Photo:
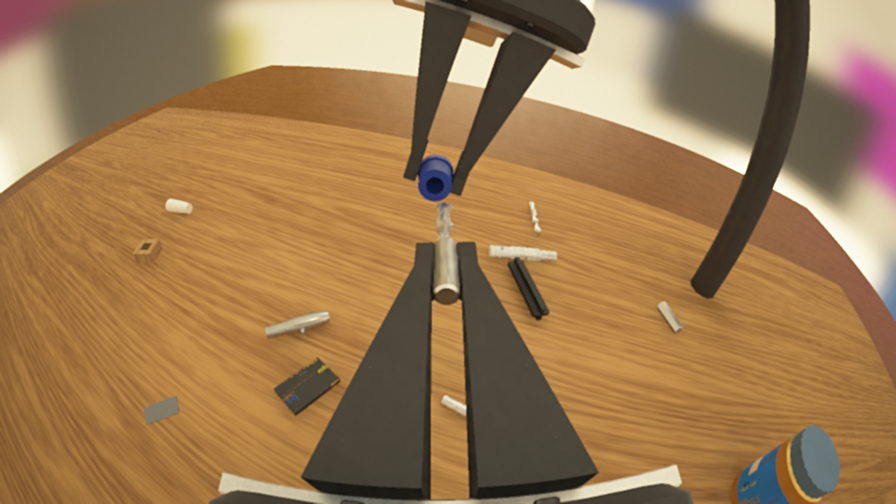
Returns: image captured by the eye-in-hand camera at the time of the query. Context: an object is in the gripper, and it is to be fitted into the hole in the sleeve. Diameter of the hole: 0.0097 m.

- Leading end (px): (445, 206)
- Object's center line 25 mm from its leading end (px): (445, 227)
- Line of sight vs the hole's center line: 19°
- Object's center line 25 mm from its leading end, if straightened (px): (445, 227)

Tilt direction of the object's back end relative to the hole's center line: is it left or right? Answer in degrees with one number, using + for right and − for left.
0

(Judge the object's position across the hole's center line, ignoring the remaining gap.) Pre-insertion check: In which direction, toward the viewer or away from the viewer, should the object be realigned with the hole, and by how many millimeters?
Toward the viewer, 7 mm

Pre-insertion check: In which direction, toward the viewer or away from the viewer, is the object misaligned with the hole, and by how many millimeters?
Away from the viewer, 7 mm

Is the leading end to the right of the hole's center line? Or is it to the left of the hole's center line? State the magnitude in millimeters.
6 mm right

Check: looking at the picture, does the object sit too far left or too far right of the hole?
Too far right
